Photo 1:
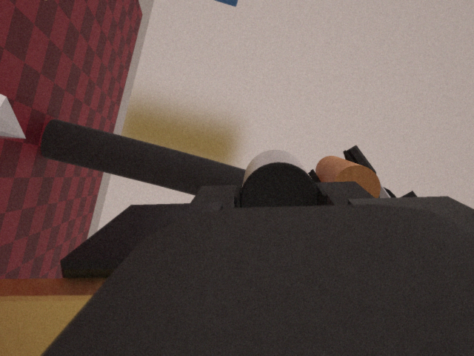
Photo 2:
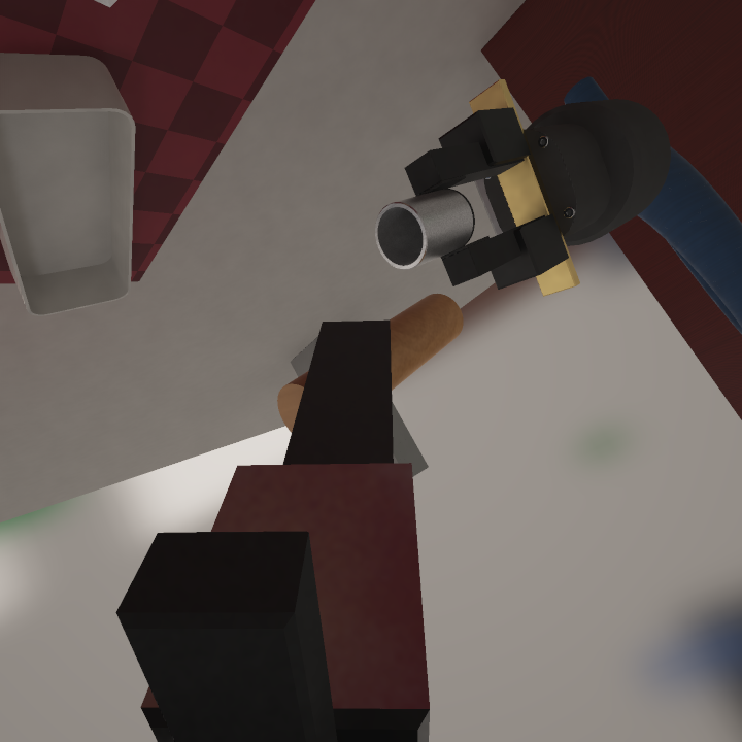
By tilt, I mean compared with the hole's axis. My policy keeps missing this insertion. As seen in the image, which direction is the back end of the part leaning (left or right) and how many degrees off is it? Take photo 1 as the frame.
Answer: Right, 3 degrees
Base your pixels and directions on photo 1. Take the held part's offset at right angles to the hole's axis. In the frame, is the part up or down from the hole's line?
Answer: It's down from the line in the frame.
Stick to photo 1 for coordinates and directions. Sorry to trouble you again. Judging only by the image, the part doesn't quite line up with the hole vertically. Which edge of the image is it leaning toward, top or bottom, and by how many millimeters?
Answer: Bottom, 3.4 mm
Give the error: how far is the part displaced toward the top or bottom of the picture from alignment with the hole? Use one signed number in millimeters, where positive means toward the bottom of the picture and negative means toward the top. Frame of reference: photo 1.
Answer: +3.4 mm
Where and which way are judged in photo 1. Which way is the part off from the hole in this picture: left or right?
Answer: right
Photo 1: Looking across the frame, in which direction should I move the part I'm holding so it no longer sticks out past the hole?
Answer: To the left.
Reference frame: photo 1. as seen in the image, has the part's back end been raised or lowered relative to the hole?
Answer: it's been lowered.
